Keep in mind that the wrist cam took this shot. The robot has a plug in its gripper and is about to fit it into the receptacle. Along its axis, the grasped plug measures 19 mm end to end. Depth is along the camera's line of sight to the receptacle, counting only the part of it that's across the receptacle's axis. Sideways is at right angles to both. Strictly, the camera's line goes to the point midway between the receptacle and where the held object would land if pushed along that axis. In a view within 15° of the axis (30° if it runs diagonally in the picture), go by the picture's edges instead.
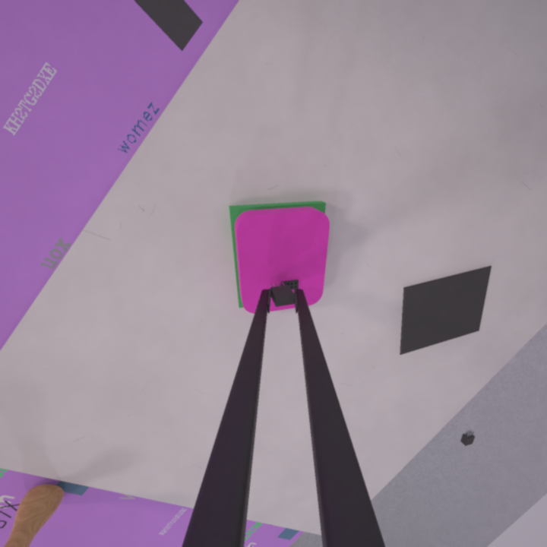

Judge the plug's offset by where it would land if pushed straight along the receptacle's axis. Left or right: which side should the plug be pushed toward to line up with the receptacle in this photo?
right
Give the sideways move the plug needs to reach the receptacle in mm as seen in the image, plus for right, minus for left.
+7.2 mm
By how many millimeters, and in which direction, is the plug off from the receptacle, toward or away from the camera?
5.5 mm toward the camera
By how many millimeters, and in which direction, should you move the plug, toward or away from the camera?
5.5 mm away from the camera
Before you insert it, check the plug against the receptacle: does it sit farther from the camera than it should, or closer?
Closer
